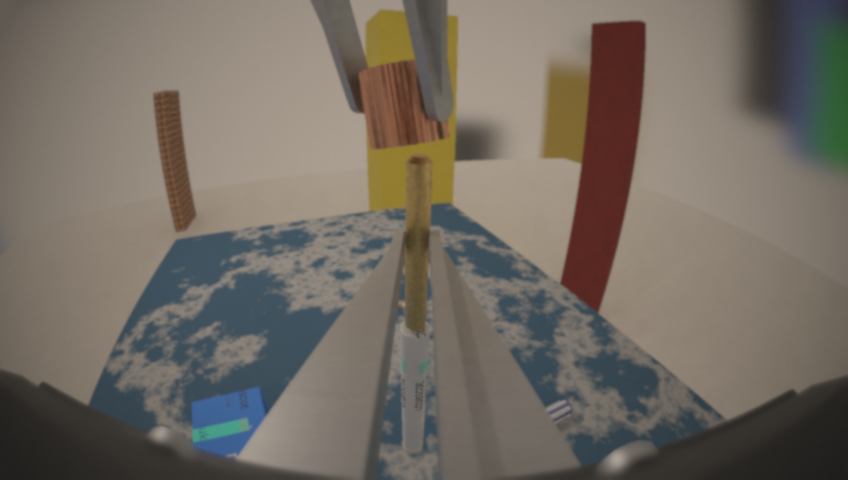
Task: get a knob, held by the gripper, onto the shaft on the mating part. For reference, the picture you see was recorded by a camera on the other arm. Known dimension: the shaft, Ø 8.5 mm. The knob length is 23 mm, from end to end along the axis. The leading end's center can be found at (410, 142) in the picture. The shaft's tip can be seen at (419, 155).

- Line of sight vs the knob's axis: 86°
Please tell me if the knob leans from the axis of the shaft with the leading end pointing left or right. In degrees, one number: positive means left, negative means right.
-10
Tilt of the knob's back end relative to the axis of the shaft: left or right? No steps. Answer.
Left
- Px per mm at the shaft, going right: 3.2
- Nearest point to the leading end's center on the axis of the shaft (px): (420, 139)
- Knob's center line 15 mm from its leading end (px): (402, 93)
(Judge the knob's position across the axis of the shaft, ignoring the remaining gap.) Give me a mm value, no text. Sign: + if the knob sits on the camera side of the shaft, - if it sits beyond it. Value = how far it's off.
3.7
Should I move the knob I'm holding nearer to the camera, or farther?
I should move it farther.
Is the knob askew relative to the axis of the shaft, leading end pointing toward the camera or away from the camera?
Toward
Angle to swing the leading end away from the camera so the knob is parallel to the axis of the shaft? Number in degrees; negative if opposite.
8
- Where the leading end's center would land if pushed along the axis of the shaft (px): (409, 158)
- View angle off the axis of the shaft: 76°
